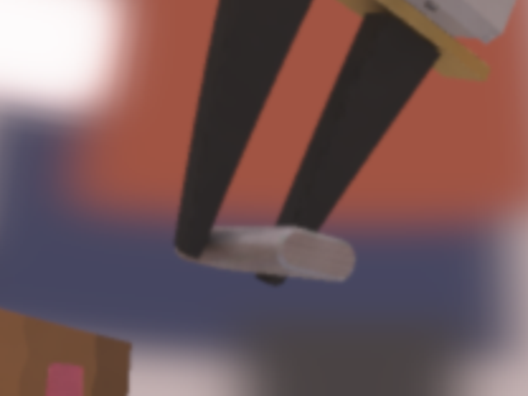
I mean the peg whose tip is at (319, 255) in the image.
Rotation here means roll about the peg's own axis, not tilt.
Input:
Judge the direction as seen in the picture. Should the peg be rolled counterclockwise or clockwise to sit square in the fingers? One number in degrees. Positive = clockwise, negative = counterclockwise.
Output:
5
